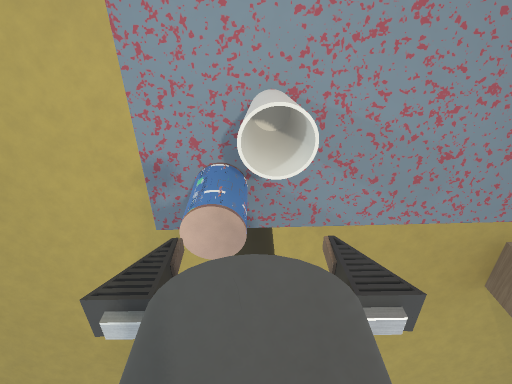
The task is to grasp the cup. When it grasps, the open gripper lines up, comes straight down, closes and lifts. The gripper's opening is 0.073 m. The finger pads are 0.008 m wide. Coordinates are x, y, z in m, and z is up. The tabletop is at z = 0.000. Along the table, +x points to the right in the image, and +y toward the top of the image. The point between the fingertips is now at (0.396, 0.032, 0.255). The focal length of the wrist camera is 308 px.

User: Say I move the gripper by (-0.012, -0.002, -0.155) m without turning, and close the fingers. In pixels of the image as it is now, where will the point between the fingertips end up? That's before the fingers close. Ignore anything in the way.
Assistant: (239, 141)

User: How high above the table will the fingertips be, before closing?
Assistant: 0.100 m

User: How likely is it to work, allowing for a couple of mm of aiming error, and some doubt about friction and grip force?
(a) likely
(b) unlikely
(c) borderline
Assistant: a

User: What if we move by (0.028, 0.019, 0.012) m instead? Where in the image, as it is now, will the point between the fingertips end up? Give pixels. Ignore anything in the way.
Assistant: (315, 226)

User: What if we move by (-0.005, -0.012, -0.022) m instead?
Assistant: (245, 234)
